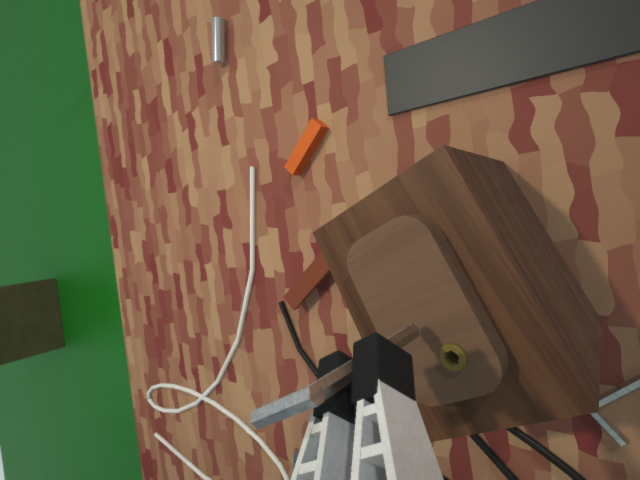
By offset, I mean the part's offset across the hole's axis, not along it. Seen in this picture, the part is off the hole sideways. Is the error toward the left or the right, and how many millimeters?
Toward the left, 10.6 mm

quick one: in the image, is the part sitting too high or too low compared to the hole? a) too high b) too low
a
